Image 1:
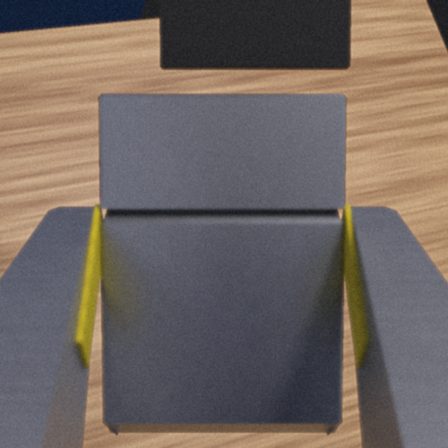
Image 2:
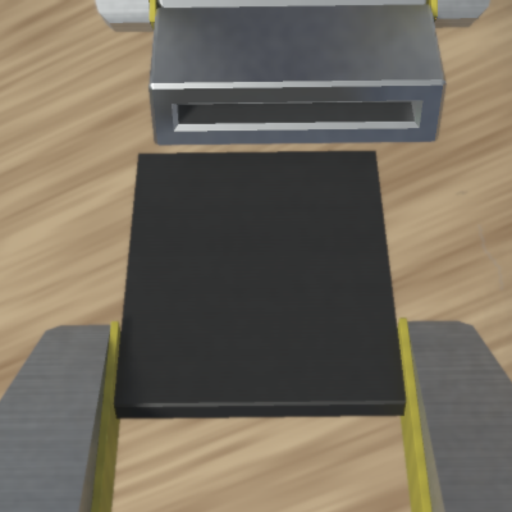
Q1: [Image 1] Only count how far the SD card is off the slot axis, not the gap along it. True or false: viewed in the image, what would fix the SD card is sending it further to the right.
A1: False

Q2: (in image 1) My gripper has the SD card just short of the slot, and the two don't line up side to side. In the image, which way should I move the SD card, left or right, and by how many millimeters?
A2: Left, 4.1 mm

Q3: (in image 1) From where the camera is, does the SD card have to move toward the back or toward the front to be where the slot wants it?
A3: front
